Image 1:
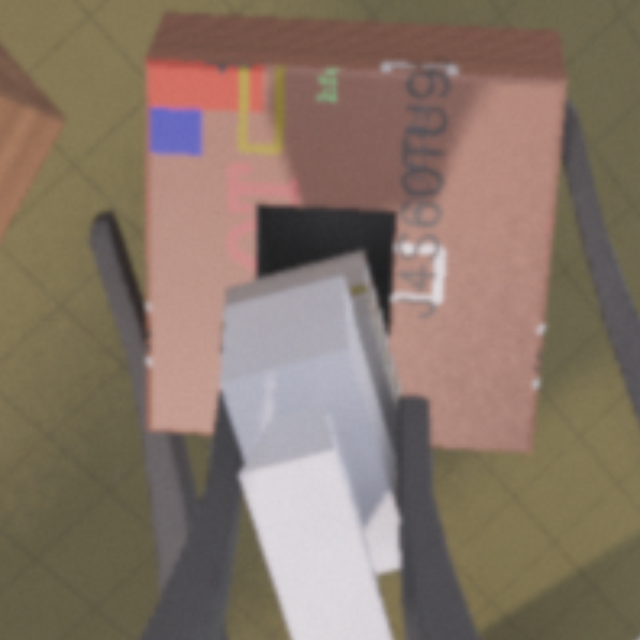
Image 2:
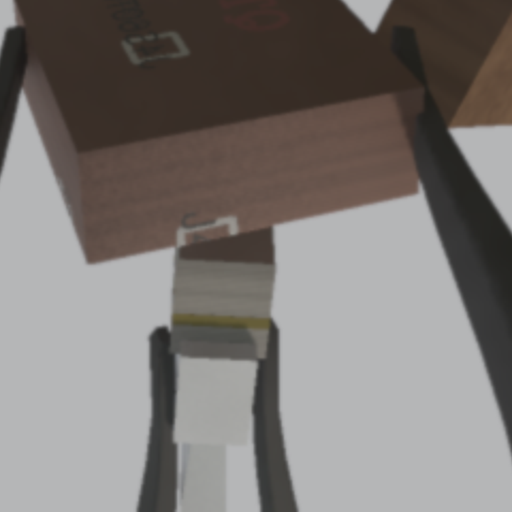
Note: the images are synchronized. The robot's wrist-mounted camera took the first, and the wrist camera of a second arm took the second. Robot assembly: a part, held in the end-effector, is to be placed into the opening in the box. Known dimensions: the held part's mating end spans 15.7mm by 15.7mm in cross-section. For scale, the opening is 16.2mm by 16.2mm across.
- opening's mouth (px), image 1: x=324, y=271
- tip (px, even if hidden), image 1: x=312, y=330
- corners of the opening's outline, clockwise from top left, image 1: x=258, y=205, x=395, y=213, x=388, y=335, x=256, y=328
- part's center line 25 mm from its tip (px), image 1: x=316, y=424
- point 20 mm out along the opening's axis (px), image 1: x=314, y=349
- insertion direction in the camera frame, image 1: [0.08, -0.44, 0.89]
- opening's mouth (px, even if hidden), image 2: x=223, y=141
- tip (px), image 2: x=226, y=230
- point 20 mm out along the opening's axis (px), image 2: x=226, y=246
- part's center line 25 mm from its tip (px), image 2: x=215, y=343
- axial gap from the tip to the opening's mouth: 17.7 mm
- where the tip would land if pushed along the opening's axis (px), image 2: x=223, y=137
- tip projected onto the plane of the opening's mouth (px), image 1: x=322, y=263
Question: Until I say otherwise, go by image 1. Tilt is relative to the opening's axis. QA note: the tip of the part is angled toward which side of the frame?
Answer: Left
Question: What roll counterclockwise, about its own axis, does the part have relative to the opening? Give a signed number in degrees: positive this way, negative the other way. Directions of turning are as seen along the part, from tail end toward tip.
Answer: 18
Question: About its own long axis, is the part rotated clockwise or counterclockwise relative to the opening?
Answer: counterclockwise
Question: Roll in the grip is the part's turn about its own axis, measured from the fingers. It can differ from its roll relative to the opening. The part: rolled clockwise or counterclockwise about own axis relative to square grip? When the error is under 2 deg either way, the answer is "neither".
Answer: counterclockwise
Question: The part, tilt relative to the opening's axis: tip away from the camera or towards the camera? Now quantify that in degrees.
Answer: 6 deg away
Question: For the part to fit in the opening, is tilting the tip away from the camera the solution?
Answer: No
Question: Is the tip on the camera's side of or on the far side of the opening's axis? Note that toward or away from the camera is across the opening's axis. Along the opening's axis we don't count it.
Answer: camera's side
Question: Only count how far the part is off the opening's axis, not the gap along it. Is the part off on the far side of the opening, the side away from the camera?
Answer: No
